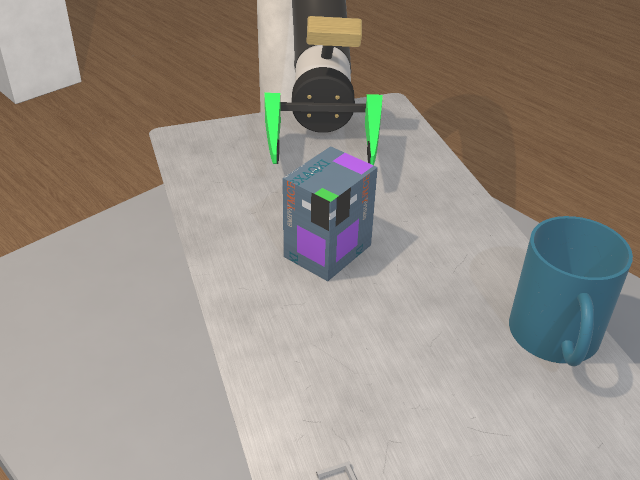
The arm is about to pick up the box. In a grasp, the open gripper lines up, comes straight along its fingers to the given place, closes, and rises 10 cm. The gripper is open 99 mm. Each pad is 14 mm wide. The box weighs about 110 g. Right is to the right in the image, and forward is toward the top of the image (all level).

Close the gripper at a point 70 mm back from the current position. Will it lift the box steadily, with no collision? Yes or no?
No
